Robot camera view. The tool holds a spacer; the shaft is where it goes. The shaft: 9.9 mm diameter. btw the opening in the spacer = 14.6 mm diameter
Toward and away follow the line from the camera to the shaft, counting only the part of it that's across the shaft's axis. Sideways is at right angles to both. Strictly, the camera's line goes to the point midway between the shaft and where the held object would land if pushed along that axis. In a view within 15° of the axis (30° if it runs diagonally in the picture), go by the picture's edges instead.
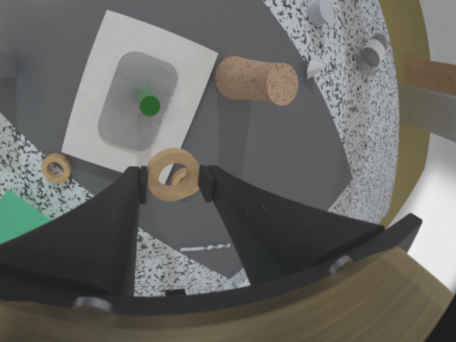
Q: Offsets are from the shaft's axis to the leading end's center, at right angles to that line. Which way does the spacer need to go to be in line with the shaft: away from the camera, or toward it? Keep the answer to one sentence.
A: It needs to go toward the camera.

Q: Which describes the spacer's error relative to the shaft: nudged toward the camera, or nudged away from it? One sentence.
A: It's nudged away from the camera.

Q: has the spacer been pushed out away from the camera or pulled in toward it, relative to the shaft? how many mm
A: pushed out away from the camera, 29.7 mm
